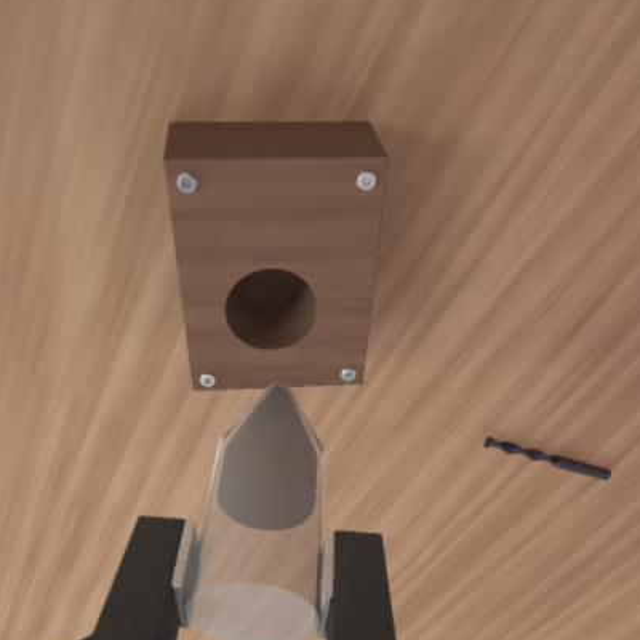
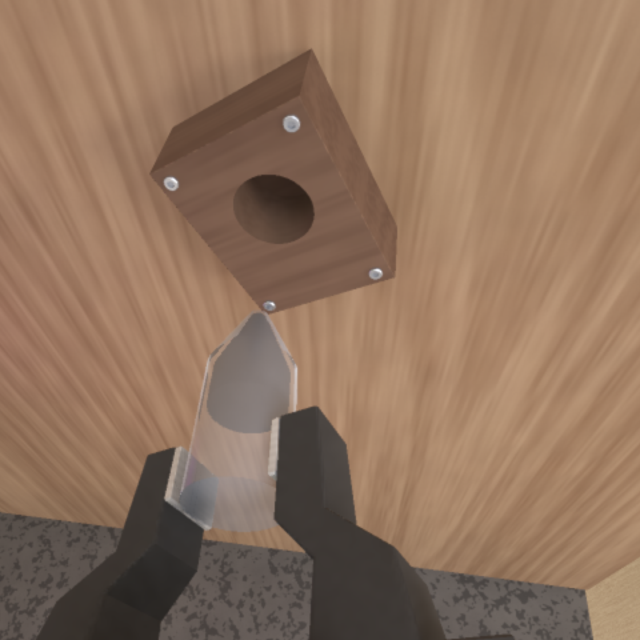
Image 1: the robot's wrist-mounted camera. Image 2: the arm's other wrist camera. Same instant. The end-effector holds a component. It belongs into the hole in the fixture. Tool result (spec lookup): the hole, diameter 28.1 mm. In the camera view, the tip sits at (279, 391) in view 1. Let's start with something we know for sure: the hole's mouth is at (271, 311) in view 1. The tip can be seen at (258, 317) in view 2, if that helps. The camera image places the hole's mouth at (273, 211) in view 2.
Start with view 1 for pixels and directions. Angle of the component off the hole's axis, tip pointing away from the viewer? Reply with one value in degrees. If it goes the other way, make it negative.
-3
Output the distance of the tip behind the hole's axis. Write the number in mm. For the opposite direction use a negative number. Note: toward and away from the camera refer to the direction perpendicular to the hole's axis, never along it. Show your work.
View 1: tip at (279, 391), hole at (271, 311)
View 2: tip at (258, 317), hole at (273, 211)
Let g be the gap along the axis, d the offset away from view 1's camera, and s the offset to the right in view 1
s ≈ -0.3 mm
In view 1 it looks 19.5 mm out along the axis: 0.52 g + 0.85 d = 19.5
In view 2 it looks 30.1 mm out along the axis: 0.62 g - 0.52 d + 0.58 s = 30.1
Solving: g = 45.0 mm, d = -4.6 mm
=> -4.6
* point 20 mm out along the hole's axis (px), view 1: (275, 349)
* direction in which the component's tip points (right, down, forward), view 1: [0.05, -0.74, 0.67]
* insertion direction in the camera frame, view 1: [-0.10, -0.70, 0.70]
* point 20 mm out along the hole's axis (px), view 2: (263, 250)
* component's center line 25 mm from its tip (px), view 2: (251, 380)
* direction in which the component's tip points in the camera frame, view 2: [0.05, -0.74, 0.67]
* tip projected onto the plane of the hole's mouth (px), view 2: (281, 220)
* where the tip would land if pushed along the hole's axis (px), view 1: (268, 298)
